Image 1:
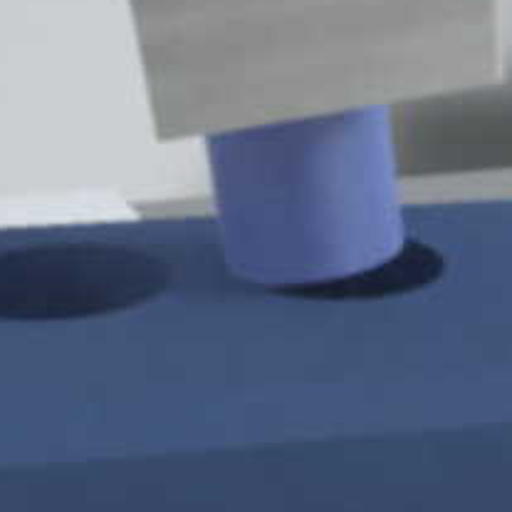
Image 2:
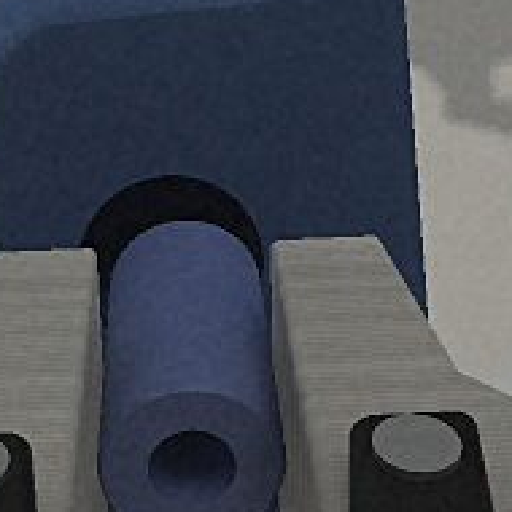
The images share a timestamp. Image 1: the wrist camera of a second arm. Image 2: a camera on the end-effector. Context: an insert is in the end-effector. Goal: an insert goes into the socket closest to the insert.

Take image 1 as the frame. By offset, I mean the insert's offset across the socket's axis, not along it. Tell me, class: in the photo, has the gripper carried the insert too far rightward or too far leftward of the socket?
It has carried it too far leftward.

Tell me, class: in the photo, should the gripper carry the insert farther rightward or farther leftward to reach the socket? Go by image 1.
It should carry it farther rightward.

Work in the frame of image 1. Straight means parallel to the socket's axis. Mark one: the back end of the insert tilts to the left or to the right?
left

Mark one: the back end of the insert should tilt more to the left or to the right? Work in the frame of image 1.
right

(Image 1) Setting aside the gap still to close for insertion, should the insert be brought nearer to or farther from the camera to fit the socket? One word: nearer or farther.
farther
